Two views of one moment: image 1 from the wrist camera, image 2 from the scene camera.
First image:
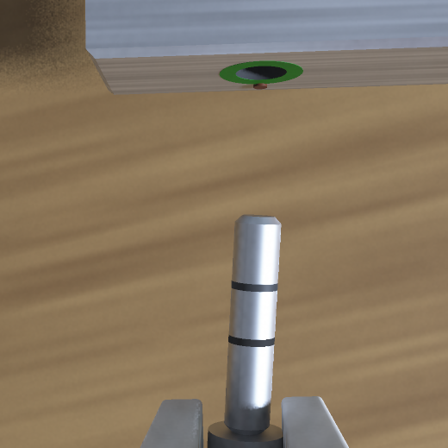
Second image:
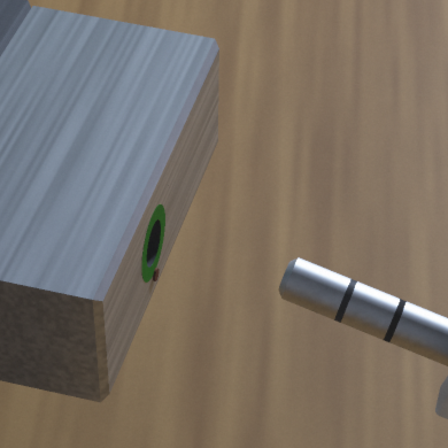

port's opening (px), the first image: (261, 72)
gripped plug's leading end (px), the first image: (258, 215)
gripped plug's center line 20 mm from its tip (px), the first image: (250, 360)
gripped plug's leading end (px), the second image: (284, 275)
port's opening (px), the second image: (153, 243)
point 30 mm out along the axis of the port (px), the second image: (355, 284)
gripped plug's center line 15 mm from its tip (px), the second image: (381, 315)
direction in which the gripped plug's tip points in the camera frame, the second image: [-0.92, -0.38, 0.04]
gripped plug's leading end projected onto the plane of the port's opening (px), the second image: (151, 248)
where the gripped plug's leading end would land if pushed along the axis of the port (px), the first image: (254, 73)
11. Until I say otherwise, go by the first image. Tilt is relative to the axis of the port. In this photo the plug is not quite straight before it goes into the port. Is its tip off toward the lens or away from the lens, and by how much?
Toward the lens, 10°
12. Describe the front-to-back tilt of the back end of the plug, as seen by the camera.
Leaning away from the camera
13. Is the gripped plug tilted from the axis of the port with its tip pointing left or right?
right
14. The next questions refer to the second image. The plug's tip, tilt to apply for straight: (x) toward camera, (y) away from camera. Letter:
y
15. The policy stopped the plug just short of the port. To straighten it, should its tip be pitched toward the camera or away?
Its tip should be pitched away from the camera.
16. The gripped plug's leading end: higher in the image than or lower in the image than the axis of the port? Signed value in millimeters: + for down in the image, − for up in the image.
0.8
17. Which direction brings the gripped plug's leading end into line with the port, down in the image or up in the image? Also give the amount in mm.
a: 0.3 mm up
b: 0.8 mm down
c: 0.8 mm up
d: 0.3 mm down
c
